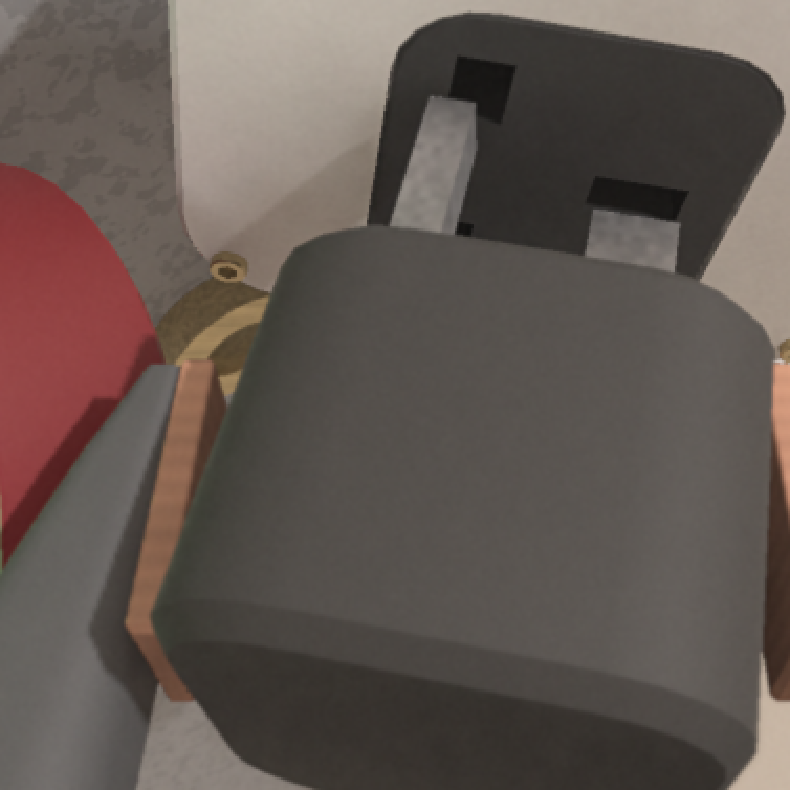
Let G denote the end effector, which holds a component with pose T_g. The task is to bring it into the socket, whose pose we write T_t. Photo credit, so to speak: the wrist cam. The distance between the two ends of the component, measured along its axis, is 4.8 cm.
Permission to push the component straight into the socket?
Not yet. Swing the component's rear end 8° to the right and 2° toward the viewer, pivoting on its tip. Twist it 9° clockwise, as seen from its rear end. Move the component 0.9 mm toward the viewer. Then slide it straight in.
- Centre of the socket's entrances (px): (558, 188)
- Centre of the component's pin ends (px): (555, 212)
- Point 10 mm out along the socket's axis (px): (556, 273)
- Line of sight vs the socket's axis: 49°
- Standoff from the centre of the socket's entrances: 2.2 mm
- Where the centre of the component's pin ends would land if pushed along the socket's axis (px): (556, 194)
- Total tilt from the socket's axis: 8°
